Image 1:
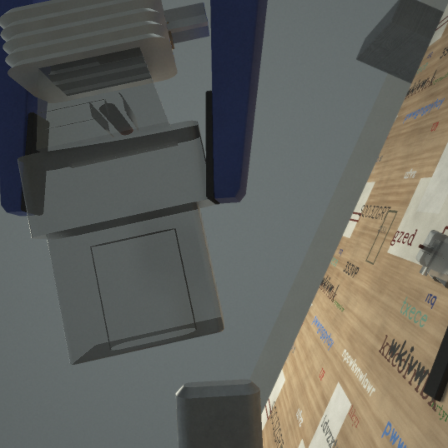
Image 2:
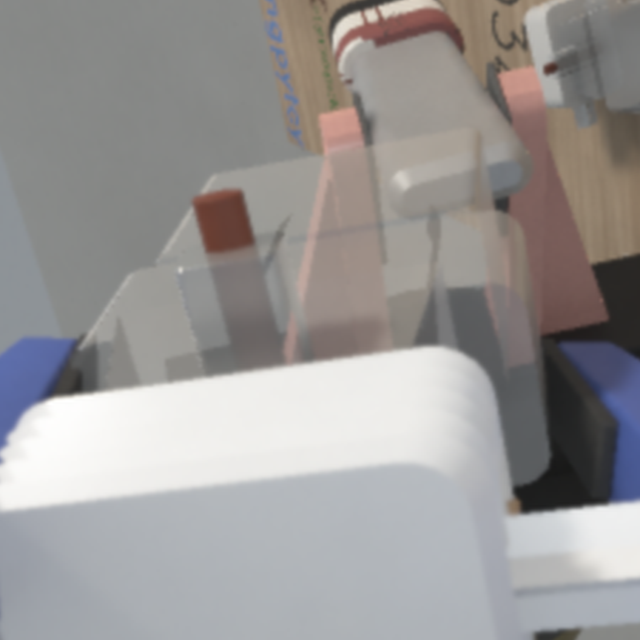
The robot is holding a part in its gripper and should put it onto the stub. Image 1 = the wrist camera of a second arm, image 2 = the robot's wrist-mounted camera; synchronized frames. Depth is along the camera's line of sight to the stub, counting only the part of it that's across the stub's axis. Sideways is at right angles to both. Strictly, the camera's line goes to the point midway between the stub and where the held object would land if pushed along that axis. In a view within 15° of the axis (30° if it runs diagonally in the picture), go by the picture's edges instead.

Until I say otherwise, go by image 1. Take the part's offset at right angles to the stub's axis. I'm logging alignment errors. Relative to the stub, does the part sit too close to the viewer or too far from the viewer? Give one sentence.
It sits too far from the viewer.

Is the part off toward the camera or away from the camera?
away from the camera

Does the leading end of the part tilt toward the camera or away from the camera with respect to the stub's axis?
toward

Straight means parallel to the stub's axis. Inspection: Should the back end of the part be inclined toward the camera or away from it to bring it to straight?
The back end should be inclined 2° toward the camera.

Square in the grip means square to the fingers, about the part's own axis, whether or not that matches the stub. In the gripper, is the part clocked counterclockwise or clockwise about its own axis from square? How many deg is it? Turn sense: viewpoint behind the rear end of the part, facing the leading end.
14° counterclockwise

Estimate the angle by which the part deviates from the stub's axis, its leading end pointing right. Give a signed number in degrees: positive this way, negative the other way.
+10

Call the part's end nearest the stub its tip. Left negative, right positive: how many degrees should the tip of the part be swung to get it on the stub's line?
-10°

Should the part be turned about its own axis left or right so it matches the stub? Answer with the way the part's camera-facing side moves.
right

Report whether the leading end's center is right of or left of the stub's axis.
left

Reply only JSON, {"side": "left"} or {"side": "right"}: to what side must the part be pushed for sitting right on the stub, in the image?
{"side": "right"}

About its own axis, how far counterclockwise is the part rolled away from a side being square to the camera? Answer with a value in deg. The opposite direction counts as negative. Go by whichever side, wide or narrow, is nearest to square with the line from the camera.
-10
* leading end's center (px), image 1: x=153, y=338
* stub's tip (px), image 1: x=217, y=383
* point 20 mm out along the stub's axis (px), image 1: x=212, y=276
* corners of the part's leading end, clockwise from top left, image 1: x=68, y=366, x=94, y=344, x=223, y=316, x=224, y=331
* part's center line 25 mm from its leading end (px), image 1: x=128, y=211
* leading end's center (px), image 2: x=357, y=234
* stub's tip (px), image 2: x=461, y=185
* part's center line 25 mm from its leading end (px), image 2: x=327, y=339
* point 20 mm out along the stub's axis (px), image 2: x=492, y=251
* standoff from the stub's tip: 8.7 mm
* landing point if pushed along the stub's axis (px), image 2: x=352, y=206
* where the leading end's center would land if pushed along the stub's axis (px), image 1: x=155, y=385
